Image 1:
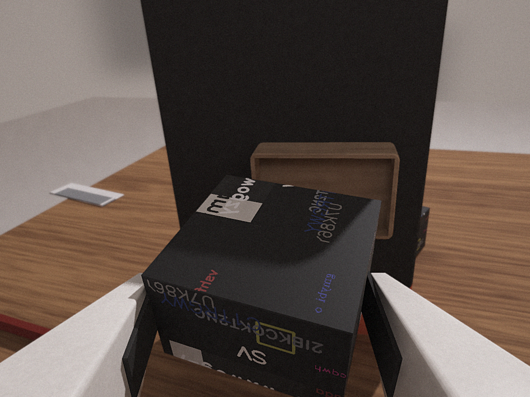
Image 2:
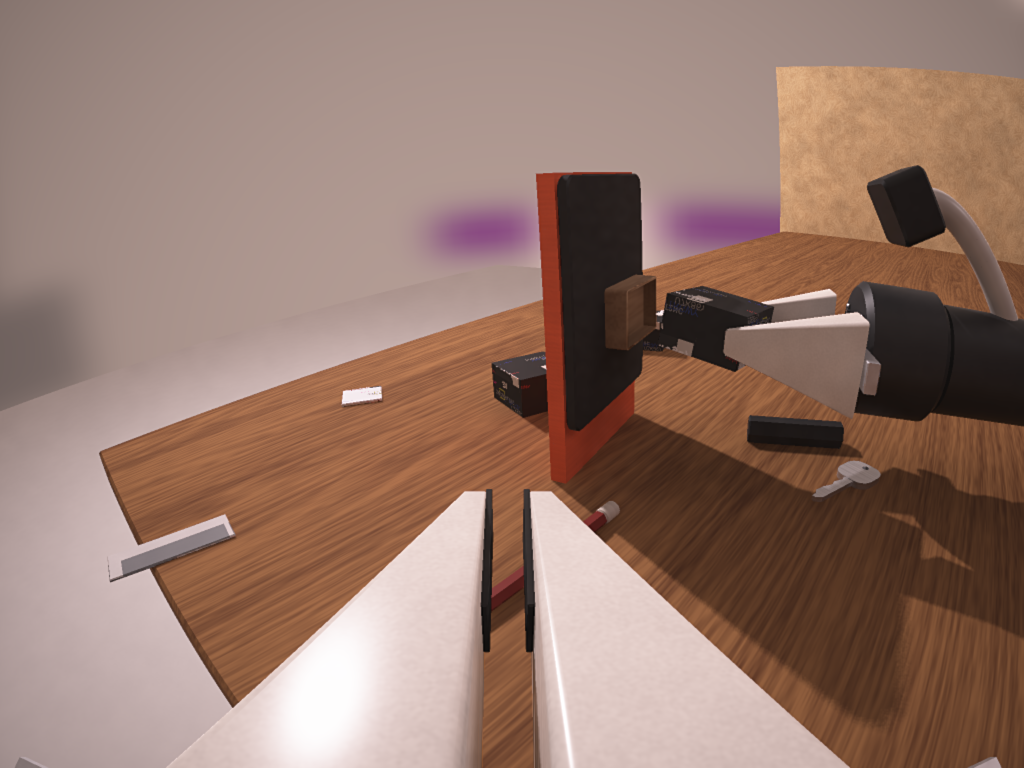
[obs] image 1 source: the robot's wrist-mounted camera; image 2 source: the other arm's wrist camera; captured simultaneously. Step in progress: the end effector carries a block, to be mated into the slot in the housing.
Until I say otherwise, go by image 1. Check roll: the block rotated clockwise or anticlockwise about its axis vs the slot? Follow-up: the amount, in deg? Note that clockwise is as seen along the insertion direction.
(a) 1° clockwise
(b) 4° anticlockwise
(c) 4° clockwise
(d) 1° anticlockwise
c
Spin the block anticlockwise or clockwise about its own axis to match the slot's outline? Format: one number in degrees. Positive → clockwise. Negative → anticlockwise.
-4
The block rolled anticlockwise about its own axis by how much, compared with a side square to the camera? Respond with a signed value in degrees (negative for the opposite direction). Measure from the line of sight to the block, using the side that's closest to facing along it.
+19
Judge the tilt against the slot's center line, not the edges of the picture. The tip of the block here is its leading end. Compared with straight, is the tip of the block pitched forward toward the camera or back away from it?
The tip is pitched forward toward the camera.
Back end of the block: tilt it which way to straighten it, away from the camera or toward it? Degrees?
Toward the camera, 10°
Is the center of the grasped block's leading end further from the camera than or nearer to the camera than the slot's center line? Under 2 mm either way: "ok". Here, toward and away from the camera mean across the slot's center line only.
ok
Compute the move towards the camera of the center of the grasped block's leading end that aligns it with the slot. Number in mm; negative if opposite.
-1.2
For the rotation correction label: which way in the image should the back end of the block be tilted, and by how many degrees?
Right, 9°
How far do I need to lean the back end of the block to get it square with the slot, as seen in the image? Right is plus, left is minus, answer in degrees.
9°
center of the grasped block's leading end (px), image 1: [298, 224]
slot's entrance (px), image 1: [322, 197]
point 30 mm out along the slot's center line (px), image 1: [317, 243]
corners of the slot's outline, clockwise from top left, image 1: [254, 158], [394, 158], [388, 236], [259, 231]
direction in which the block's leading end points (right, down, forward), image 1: [0.35, -0.54, 0.76]
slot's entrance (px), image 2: [643, 311]
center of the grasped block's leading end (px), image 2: [681, 313]
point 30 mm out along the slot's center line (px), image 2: [695, 316]
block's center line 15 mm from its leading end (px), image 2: [706, 321]
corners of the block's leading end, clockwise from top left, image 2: [666, 292], [702, 285], [693, 331], [657, 345]
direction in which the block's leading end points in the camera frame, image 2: [-0.73, -0.33, 0.60]
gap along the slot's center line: 23.4 mm
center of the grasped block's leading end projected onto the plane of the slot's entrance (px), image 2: [639, 309]
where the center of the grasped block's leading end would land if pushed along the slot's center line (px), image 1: [305, 191]
